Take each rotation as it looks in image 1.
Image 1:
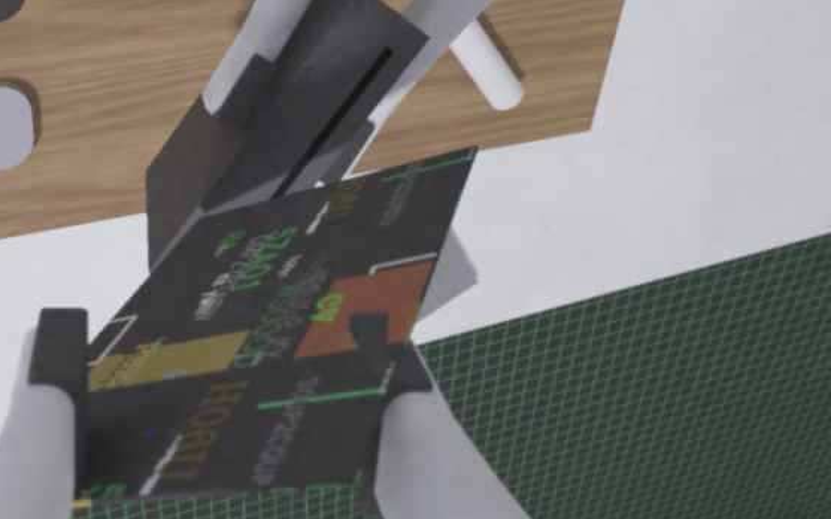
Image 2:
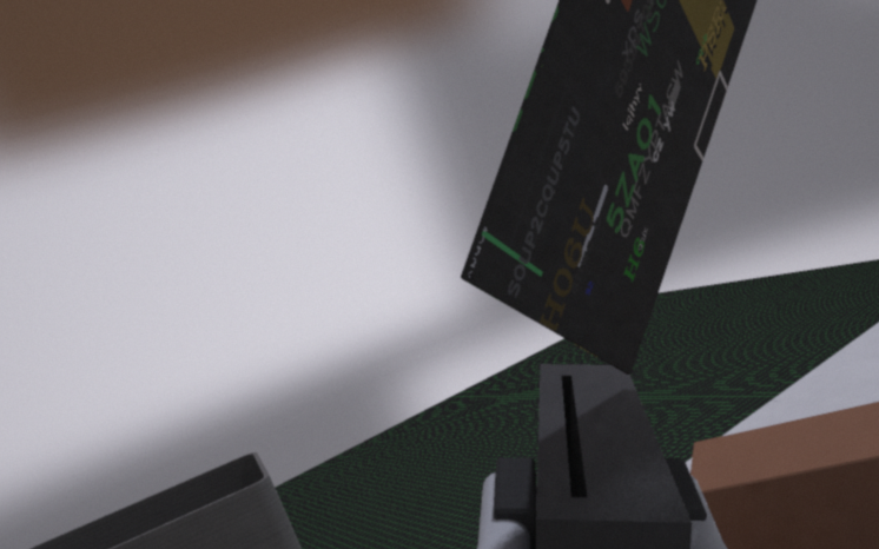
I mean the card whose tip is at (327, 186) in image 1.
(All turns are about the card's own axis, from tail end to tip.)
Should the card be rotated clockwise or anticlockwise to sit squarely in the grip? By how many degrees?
27.7 deg clockwise
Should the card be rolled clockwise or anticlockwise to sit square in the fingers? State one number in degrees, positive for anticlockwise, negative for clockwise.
-27.7
